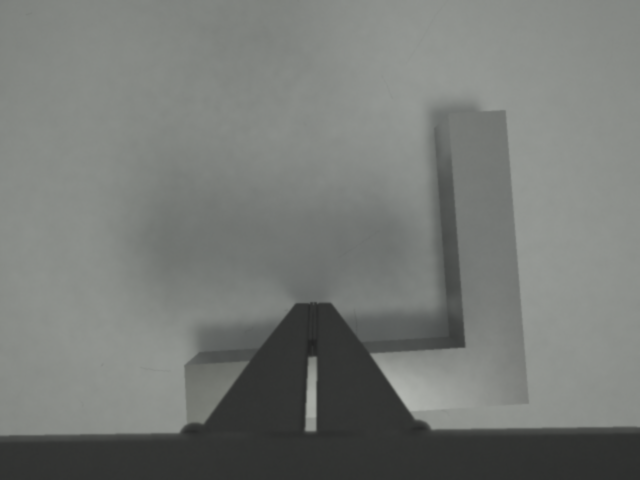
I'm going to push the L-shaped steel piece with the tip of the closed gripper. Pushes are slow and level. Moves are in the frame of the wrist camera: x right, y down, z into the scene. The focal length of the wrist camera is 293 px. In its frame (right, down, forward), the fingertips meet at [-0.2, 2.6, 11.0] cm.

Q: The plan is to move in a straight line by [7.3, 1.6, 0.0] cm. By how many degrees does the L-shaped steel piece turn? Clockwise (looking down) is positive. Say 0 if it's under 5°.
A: 0

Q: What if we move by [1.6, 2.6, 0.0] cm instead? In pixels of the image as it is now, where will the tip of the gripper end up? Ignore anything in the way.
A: [355, 378]
